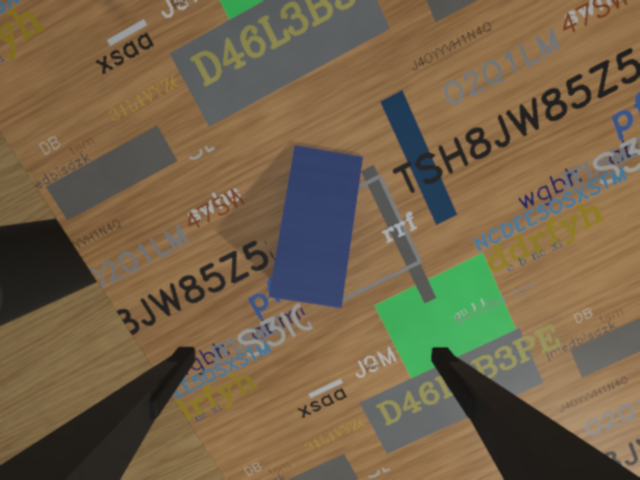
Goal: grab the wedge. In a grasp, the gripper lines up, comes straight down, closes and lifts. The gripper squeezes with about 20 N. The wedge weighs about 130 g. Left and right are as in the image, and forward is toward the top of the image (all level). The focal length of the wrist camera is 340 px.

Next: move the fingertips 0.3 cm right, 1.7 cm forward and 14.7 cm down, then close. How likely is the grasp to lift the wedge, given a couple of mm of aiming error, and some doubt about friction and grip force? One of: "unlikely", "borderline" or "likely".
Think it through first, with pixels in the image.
Open fingertips: (258, 247) and (376, 248)
Their height above the table: 0.7 cm
Way in: clear.
The fingers overlap it by 2.3 cm from their tips.
Width at the pads: 5.7 cm
Once gripped, the pads press on it about 10° from head-on.
Weight: about 130 g
Center of mass: (314, 243), 0.5 cm horizontally from the middle of where it's gripped
The pads can hold that.
Answer: likely
